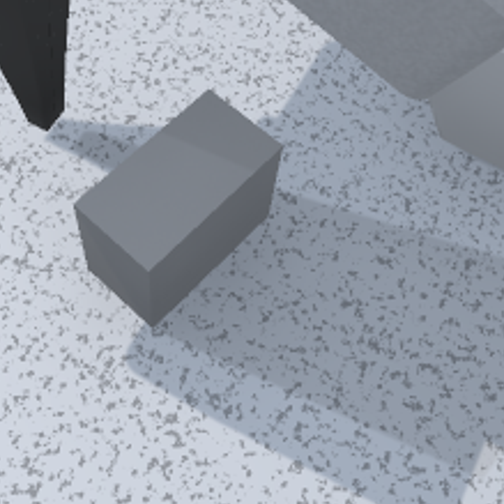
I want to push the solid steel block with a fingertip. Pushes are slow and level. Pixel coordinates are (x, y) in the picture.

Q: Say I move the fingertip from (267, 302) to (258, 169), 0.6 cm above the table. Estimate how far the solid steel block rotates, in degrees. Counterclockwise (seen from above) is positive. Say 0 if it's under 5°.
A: 27

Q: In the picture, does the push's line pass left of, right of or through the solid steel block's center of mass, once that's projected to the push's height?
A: Right of it

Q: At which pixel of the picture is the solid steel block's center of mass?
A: (180, 210)

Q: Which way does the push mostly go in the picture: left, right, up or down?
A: up
